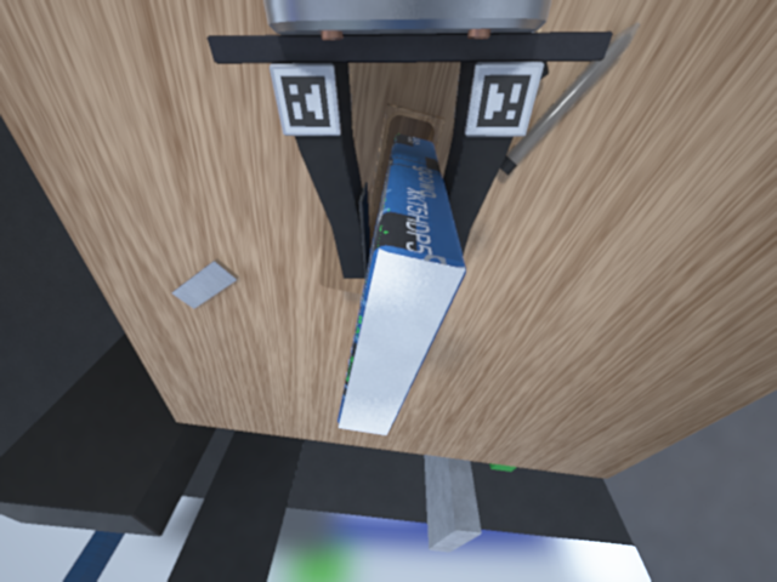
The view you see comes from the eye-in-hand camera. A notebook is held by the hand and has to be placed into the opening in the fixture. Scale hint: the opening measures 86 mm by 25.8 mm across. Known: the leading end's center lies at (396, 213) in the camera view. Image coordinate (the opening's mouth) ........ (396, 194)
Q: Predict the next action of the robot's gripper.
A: It's lined up and straight, so slide it straight in.

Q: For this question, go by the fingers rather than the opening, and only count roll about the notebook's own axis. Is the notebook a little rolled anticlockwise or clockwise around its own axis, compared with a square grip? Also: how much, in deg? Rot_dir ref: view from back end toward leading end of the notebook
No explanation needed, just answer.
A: Clockwise, 13°
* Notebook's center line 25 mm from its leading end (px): (395, 234)
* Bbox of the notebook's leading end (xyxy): [369, 133, 433, 271]
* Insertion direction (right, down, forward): [0.05, -0.63, 0.77]
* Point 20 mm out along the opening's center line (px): (395, 207)
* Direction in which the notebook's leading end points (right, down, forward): [0.06, -0.64, 0.77]
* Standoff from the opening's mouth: 25.2 mm
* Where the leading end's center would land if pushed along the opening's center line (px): (397, 196)
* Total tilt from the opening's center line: 1°
